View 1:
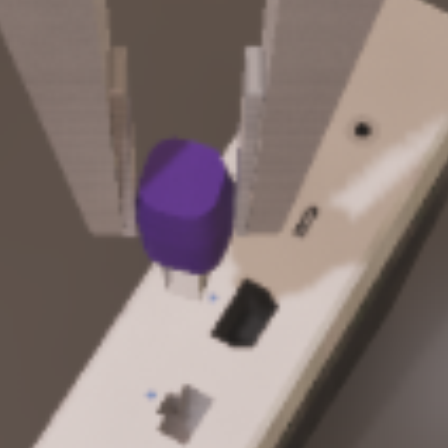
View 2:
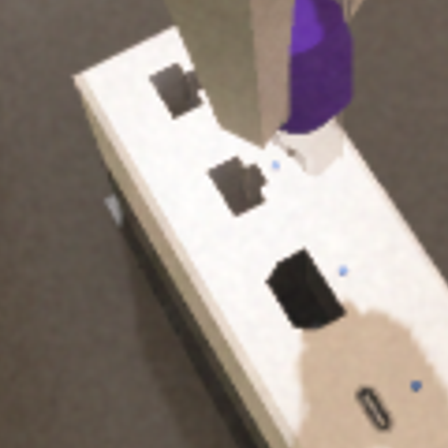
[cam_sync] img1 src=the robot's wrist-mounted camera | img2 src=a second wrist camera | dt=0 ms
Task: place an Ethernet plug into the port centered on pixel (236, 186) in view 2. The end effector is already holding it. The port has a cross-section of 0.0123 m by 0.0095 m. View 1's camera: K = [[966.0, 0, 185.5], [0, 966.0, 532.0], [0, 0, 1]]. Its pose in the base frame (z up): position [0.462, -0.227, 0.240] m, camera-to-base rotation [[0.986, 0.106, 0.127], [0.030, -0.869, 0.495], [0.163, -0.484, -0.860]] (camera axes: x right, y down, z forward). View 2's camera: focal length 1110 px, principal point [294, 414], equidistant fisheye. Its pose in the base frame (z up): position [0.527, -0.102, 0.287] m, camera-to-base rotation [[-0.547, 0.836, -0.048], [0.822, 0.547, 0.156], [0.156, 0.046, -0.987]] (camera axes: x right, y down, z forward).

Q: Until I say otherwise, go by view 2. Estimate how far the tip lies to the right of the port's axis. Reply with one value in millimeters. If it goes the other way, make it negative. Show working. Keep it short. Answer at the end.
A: Tip at [304, 146], port at [236, 186]
Gap along the axis ≈ 33.4 mm
Pushed straight in, it lands at [307, 233]
Its miss has a component of 66.3 px to the right
Scale that way ≈ 5.21 px/mm
Offset = 66.3 / 5.21 = 12.7 mm
=> 12.7
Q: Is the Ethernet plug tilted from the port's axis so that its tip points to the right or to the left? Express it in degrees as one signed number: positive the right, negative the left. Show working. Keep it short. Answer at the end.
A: Tip at [304, 146]
30 mm back along its center line: [294, 31]
If it were straight, that would be at [301, 41]
The difference has a component of 5.5 px to the left
At about 7.18 px/mm, that's 5.5 / 7.18 = 0.8 mm
Its rear end leans asin(0.8 / 30) = 2° that way, so its tip points to the right
=> 2
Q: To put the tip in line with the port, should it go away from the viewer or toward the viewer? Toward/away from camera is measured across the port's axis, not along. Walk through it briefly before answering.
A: View 2: tip at [304, 146], port at [236, 186]
View 1: tip at [193, 269], port at [185, 414]
Let g be the gap along the axis, d the offset away from view 2's camera, and s the offset to the right in view 2
s ≈ 12.7 mm
In view 2 it looks 4.7 mm out along the axis: 0.47 g + 0.88 d - 0.05 s = 4.7
In view 1 it looks 26.4 mm out along the axis: 0.31 g - 0.48 d + 0.82 s = 26.4
Solving: g = 33.4 mm, d = -11.8 mm
=> Away
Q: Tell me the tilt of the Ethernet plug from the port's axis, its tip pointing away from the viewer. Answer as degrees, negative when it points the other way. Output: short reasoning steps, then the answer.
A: Tip at [304, 146]
30 mm back along its center line: [294, 31]
If it were straight, that would be at [301, 41]
The difference has a component of 9.9 px away from the viewer
At about 5.75 px/mm, that's 9.9 / 5.75 = 1.7 mm
Its rear end leans asin(1.7 / 30) = 3° that way, so its tip points toward the viewer
=> -3
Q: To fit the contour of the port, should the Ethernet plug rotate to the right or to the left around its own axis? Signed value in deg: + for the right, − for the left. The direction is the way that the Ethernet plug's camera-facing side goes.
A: -13
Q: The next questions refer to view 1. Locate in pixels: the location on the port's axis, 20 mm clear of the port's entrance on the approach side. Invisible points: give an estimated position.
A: [182, 382]
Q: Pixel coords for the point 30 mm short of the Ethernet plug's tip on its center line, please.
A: [183, 189]
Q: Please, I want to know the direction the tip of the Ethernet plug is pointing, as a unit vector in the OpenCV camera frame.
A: [0.06, 0.14, 0.99]
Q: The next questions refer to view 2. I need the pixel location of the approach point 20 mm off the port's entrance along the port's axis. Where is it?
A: [228, 134]
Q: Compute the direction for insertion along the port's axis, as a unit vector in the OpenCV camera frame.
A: [0.02, 0.27, 0.96]
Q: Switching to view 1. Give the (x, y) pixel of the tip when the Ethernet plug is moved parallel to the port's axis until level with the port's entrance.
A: [196, 339]
